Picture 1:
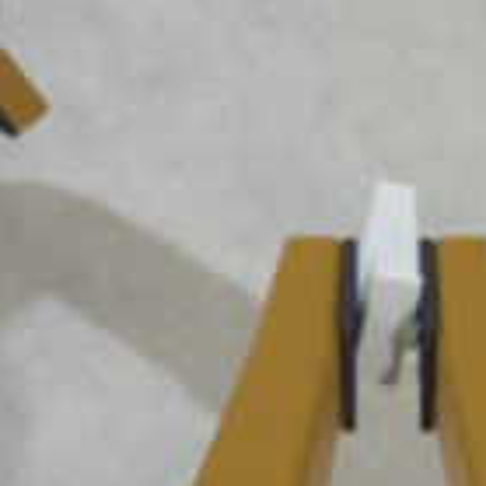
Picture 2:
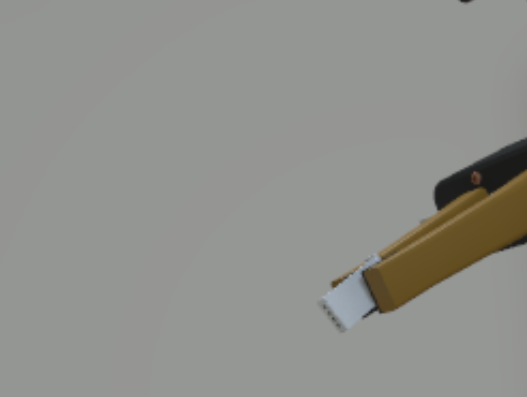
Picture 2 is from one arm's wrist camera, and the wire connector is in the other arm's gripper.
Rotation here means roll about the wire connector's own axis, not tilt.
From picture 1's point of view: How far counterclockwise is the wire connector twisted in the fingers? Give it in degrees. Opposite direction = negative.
-12
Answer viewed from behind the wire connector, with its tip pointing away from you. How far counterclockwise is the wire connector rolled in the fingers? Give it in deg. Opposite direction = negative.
-12
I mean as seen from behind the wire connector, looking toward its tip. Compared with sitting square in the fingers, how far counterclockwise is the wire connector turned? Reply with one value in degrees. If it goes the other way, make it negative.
-12
